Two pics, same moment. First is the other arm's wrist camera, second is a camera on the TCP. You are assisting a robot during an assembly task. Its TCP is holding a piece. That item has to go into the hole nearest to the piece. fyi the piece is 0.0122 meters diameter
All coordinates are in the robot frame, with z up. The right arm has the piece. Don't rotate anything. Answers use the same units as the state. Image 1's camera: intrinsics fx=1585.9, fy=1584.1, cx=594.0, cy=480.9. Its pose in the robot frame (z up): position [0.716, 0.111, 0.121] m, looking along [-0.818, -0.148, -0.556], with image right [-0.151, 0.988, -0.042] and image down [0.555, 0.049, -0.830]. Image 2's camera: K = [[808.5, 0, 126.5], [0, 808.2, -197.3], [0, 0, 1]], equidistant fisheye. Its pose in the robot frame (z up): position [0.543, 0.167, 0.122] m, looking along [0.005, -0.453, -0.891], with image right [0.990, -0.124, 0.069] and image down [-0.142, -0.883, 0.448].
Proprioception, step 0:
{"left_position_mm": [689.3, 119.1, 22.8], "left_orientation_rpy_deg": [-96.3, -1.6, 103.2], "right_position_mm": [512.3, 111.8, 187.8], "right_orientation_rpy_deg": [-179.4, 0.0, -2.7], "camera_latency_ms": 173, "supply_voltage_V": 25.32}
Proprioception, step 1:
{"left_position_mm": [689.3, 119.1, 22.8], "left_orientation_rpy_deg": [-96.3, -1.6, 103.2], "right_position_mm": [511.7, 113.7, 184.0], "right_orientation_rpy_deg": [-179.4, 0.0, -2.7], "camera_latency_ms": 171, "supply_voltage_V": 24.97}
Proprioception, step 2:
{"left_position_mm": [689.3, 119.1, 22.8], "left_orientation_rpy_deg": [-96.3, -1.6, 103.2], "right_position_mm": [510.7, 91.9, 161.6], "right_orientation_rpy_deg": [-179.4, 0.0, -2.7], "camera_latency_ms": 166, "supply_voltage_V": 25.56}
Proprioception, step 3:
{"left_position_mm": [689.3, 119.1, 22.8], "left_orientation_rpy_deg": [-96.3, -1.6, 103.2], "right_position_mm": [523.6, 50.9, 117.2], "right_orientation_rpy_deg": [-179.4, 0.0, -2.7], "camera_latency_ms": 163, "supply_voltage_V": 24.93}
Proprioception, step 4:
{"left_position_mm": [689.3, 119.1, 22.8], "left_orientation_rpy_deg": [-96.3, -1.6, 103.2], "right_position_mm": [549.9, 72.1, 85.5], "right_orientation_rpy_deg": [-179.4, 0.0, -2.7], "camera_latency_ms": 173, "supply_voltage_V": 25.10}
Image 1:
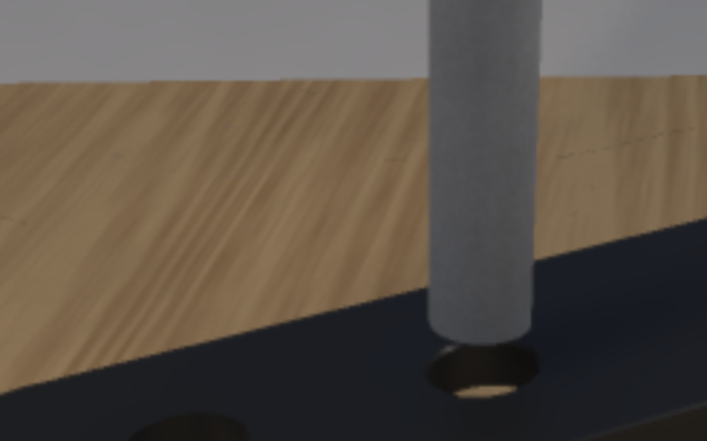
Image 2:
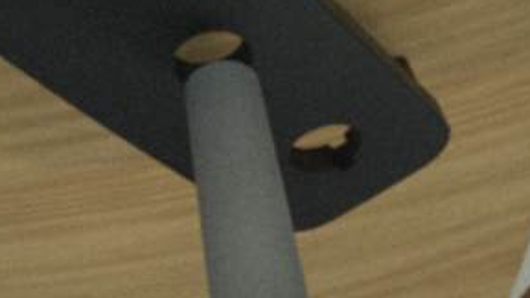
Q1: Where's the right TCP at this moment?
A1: [549.9, 72.1, 85.5]

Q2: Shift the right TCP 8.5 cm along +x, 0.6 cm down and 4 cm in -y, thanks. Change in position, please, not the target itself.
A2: [85.0, -40.0, -6.0]
